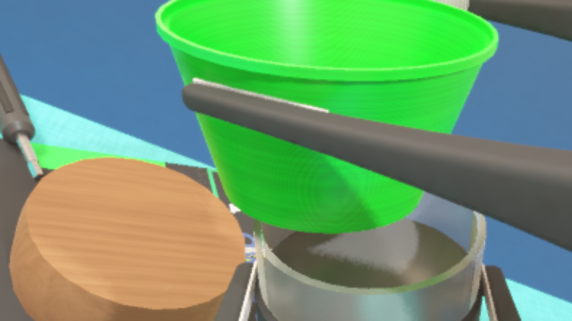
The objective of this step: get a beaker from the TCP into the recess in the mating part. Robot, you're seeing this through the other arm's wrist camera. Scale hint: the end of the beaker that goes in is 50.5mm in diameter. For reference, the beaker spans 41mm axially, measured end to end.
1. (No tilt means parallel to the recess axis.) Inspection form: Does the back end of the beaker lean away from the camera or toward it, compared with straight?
The back end leans 6° away from the camera.

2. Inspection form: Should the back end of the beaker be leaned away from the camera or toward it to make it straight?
The back end should be leaned 6° toward the camera.

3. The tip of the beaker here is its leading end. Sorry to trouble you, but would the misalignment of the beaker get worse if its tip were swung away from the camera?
No

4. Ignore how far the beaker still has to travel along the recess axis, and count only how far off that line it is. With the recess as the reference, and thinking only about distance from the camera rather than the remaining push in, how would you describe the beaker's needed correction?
Closer to the camera

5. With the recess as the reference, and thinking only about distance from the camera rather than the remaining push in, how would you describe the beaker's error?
Further from the camera than the target

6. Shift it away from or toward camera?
Toward

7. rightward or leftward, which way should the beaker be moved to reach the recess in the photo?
rightward

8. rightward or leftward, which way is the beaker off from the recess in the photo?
leftward

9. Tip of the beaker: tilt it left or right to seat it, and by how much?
Right by 3°
